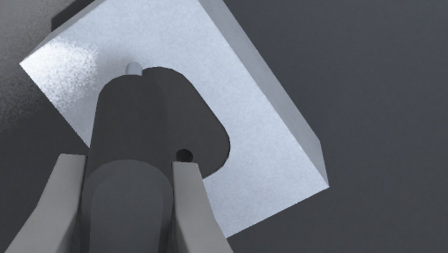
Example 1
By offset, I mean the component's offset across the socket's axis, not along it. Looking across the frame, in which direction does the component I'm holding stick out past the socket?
To the left.

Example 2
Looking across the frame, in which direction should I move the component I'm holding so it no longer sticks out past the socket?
To the right.

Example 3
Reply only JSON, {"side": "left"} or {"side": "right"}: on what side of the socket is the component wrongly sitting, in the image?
{"side": "left"}

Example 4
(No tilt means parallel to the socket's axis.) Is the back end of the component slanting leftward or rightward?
It slants rightward.

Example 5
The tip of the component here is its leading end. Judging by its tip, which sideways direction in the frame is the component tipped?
Left

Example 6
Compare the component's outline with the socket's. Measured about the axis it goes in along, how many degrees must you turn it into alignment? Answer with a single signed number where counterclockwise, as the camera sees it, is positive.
+42.2 degrees

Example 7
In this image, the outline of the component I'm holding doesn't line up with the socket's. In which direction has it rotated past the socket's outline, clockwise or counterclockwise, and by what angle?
Clockwise, 42.2°.

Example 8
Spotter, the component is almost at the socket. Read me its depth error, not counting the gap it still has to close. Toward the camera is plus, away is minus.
+7 mm

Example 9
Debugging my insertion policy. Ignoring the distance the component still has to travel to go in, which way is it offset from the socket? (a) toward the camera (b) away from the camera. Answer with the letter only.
a

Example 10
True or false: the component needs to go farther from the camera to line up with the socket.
True
